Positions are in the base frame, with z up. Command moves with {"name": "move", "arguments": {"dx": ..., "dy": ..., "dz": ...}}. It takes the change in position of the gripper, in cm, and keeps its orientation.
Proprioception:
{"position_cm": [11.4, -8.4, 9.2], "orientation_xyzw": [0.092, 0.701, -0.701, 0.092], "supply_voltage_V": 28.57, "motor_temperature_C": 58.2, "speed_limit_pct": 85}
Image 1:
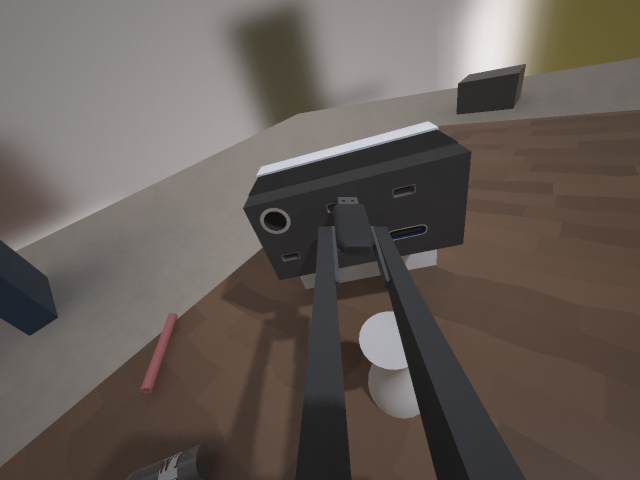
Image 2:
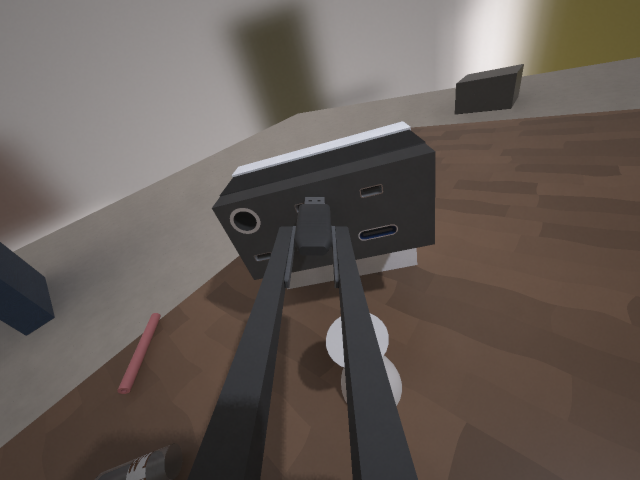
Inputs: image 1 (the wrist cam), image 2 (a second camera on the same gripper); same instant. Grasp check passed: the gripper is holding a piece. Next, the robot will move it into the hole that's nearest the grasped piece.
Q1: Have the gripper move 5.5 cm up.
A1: {"name": "move", "arguments": {"dx": 0.0, "dy": 0.0, "dz": 5.5}}
